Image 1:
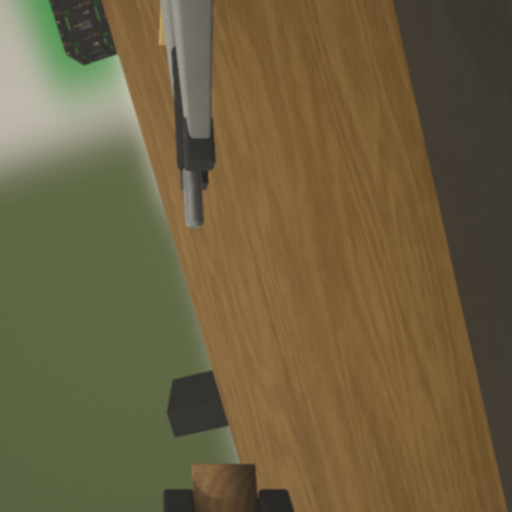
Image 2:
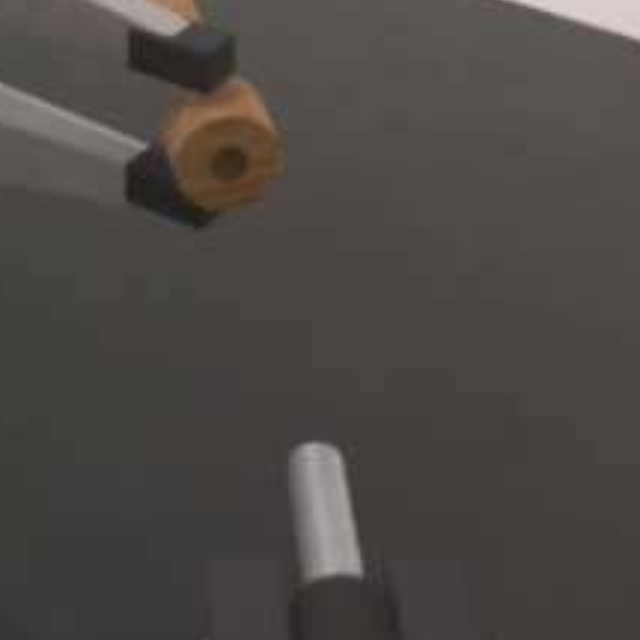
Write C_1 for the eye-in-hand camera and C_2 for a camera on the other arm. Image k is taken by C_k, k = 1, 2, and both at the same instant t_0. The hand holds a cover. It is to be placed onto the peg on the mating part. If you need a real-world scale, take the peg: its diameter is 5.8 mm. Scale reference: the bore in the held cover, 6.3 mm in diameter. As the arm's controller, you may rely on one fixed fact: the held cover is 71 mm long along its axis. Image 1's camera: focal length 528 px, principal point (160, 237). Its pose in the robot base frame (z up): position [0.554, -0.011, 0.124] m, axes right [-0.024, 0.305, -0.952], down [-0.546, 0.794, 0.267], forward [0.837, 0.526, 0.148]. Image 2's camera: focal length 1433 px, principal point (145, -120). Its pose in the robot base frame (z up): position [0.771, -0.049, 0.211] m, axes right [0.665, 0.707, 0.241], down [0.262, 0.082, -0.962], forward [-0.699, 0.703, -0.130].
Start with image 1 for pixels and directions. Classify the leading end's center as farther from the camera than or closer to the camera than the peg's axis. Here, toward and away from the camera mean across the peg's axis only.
closer

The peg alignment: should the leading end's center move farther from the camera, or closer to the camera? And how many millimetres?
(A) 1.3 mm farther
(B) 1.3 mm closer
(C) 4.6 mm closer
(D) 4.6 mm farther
D

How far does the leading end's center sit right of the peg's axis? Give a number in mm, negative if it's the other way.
4.2

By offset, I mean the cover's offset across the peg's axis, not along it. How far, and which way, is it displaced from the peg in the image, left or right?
4.2 mm right

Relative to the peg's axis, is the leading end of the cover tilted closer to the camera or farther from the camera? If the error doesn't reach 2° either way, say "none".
farther

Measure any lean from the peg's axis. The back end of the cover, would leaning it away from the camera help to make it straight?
Yes

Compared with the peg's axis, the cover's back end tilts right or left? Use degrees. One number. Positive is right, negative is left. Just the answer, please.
-1
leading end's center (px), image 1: (223, 464)
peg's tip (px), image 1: (195, 227)
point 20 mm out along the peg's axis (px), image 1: (198, 291)
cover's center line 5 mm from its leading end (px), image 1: (224, 484)
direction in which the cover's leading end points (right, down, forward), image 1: [0.00, -0.92, 0.40]
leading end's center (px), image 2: (228, 164)
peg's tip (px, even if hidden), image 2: (313, 457)
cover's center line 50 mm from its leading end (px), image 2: (174, 17)
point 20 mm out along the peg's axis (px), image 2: (294, 339)
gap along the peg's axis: 67.2 mm
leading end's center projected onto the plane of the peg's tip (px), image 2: (264, 485)
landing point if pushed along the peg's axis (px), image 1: (208, 221)

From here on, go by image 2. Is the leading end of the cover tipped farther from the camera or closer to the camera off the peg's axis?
farther

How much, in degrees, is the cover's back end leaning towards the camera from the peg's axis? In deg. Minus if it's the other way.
4
